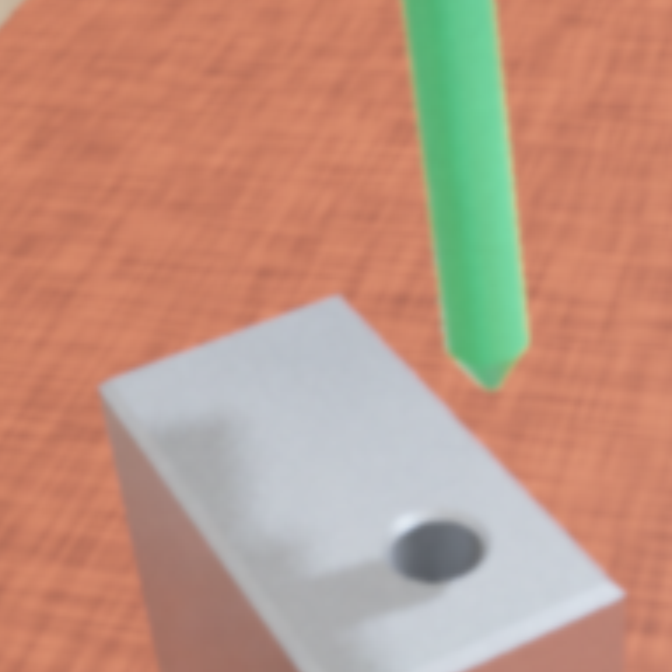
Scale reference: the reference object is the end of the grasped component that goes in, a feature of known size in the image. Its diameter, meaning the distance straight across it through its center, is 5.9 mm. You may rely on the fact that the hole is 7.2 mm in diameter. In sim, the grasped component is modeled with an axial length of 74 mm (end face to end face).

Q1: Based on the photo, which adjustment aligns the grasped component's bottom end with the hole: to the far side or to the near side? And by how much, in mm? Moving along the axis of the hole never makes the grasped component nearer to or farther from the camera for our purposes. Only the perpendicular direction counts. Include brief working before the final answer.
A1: Lower end at (491, 385), hole at (436, 545)
Gap along the axis ≈ 14.6 mm
Pushed straight in, it lands at (500, 535)
Its miss has a component of 5.3 px to the far side
Scale that way ≈ 8.95 px/mm
Offset = 5.3 / 8.95 = 0.6 mm
So: 0.6 mm to the near side
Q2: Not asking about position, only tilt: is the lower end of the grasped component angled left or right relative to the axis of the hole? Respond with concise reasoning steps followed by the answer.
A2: Lower end at (491, 385)
20 mm back along its center line: (462, 131)
If it were straight, that would be at (478, 145)
The difference has a component of 14.5 px left
At about 15.19 px/mm, that's 14.5 / 15.19 = 1.0 mm
Its tail end leans asin(1.0 / 20) = 3° that way, so its lower end points right
So: Right
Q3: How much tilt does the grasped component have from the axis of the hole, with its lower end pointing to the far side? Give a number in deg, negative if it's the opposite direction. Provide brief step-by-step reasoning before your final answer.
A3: If it were straight, the grasped component would be seen about 52° from end-on
It's seen about 58° from end-on
Its tail end leans 58 - 52 = 6° to the far side, so its lower end points to the near side
So: -6
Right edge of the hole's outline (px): (483, 542)
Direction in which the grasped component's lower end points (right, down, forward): [0.11, 0.85, 0.51]
